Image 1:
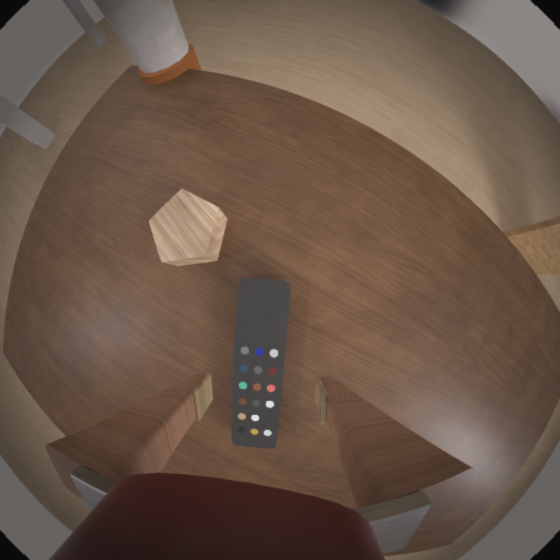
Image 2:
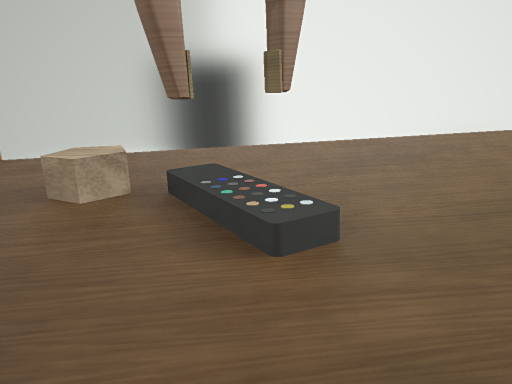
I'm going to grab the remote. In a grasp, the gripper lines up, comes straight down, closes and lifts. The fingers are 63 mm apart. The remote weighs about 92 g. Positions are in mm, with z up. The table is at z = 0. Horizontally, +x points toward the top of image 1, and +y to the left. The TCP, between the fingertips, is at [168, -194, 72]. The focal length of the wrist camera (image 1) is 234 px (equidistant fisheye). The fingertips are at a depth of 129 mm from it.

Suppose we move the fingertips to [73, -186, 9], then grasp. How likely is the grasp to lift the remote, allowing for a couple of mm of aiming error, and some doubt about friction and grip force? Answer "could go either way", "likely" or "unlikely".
could go either way
